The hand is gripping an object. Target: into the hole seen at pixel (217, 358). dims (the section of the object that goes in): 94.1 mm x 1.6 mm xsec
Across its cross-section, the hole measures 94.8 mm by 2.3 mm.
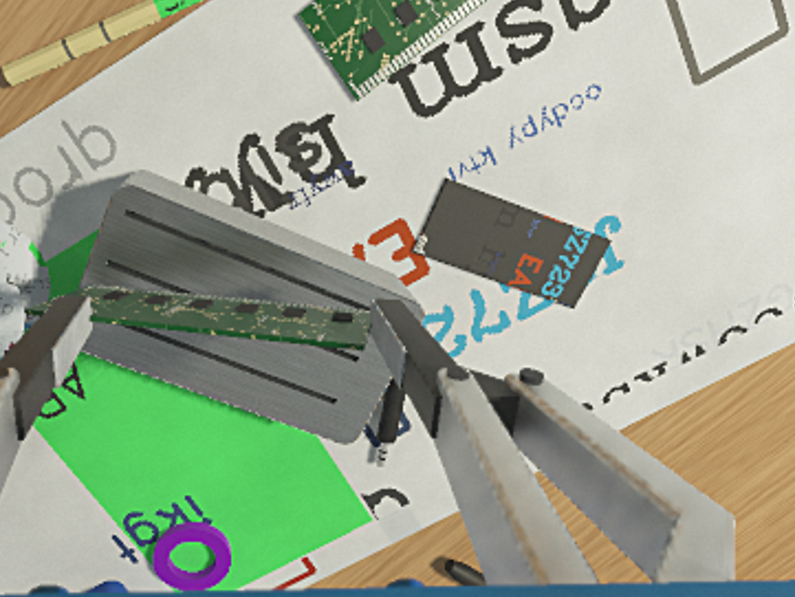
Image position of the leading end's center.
(225, 299)
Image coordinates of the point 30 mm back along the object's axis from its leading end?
(192, 322)
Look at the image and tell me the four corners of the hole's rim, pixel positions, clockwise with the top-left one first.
(95, 309), (333, 398), (330, 403), (93, 315)
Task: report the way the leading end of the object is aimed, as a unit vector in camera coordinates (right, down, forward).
[0.24, -0.21, 0.95]
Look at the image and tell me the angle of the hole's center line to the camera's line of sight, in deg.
25 degrees
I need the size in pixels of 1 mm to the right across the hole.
2.8
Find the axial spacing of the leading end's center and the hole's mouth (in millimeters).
15.8 mm
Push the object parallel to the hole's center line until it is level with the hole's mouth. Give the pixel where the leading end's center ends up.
(226, 283)
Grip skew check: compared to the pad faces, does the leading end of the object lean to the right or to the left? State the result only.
Right
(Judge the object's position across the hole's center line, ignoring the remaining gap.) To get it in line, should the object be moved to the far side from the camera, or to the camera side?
To the far side from the camera, 28.2 mm.
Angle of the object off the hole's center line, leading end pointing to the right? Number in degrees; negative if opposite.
+17
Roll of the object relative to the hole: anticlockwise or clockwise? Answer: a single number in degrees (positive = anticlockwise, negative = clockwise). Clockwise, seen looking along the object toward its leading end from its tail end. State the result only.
+22
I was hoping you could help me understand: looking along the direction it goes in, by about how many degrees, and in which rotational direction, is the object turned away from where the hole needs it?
22° counterclockwise
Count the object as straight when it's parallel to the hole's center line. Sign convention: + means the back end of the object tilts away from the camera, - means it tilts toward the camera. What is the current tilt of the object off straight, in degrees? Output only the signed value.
-6
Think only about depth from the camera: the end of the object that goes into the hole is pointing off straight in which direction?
Away from the camera
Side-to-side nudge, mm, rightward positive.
-1.7 mm
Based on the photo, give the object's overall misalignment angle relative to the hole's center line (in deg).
18 degrees
